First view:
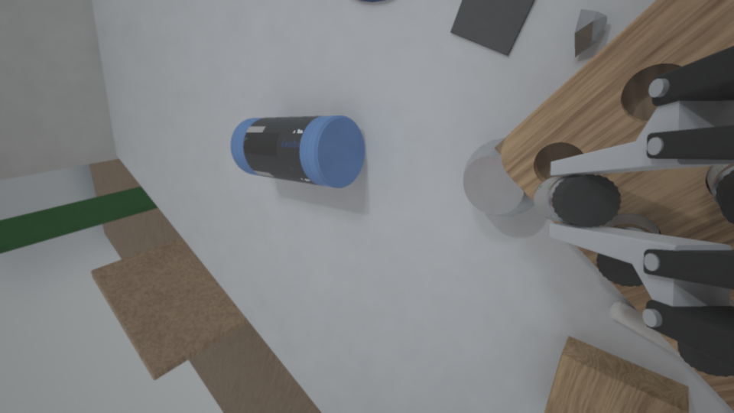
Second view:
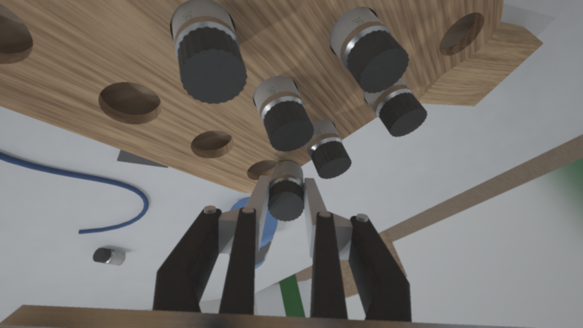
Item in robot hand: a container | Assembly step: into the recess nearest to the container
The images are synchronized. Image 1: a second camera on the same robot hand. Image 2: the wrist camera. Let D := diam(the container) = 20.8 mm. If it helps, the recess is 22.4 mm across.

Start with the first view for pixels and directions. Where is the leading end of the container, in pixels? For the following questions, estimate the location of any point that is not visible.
(555, 198)
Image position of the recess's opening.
(559, 165)
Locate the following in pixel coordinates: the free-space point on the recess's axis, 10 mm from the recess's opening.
(554, 171)
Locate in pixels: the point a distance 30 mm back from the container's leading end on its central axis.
(581, 200)
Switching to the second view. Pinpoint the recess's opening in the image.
(263, 170)
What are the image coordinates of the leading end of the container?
(287, 172)
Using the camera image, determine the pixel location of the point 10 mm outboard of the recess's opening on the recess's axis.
(267, 183)
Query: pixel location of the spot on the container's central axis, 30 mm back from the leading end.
(286, 197)
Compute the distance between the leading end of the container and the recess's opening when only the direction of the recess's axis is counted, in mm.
4.7 mm
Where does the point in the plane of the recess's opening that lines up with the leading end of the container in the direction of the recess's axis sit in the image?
(285, 166)
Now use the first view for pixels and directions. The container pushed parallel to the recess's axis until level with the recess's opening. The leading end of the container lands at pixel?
(557, 195)
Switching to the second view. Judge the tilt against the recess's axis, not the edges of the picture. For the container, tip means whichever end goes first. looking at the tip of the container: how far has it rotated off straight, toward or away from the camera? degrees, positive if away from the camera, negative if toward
+31°
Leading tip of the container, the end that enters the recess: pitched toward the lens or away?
Away
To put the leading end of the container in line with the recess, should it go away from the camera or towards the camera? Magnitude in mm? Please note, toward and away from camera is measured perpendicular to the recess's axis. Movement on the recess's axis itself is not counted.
towards, 3.9 mm
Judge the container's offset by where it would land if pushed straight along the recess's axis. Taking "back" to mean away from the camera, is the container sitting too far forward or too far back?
too far back
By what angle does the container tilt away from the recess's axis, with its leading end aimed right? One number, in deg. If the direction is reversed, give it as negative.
12
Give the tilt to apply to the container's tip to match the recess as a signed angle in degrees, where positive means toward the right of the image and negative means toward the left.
-12°
